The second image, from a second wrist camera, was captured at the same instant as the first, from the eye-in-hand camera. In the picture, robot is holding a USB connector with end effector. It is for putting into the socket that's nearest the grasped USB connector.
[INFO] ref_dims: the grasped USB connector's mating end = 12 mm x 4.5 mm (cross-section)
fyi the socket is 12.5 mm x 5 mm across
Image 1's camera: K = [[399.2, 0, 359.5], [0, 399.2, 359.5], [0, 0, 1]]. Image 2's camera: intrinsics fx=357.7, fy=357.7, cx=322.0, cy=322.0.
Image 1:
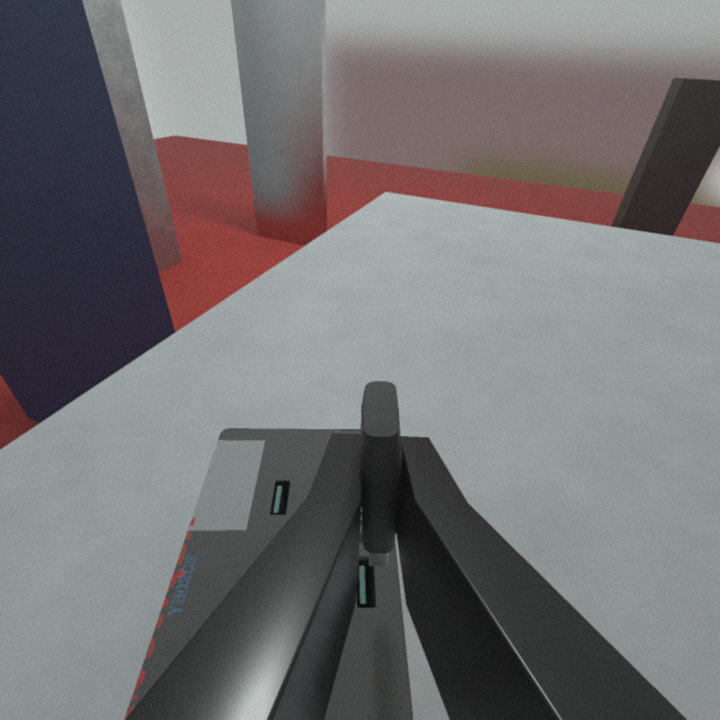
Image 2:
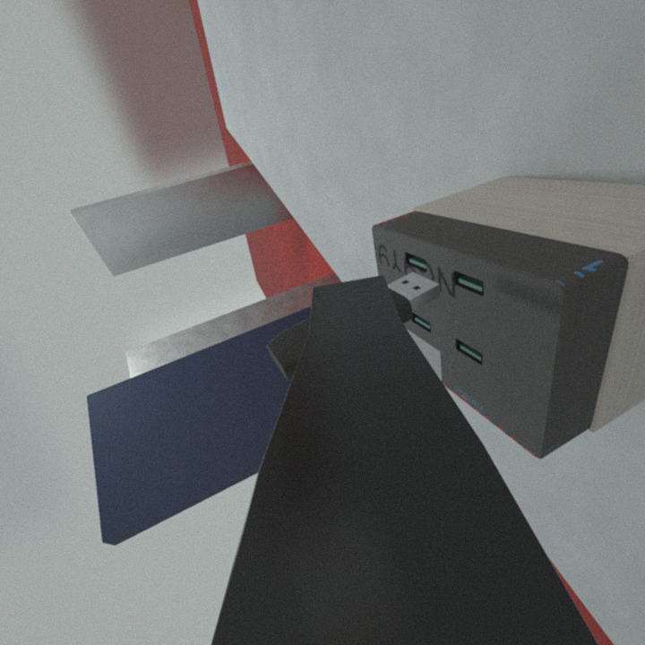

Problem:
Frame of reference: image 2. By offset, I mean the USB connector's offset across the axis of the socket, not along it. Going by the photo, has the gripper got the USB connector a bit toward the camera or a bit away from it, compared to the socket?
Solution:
A bit away from the camera, 2 mm.
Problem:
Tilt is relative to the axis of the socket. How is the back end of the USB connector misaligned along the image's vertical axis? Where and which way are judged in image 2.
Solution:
Tilted down
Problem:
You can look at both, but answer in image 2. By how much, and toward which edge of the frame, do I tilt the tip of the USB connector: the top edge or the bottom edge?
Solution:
4° toward the bottom edge
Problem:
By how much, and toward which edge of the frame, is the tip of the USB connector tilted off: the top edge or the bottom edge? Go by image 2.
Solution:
4° toward the top edge
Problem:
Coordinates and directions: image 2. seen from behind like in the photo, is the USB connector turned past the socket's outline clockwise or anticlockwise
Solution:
clockwise
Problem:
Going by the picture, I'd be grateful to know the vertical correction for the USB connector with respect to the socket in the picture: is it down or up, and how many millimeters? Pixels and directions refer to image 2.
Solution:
Down, 5 mm
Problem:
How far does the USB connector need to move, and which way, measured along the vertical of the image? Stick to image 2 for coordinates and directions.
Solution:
5 mm toward the bottom
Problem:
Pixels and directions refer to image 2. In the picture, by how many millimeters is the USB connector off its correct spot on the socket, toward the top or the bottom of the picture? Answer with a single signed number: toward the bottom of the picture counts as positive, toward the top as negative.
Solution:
-5 mm
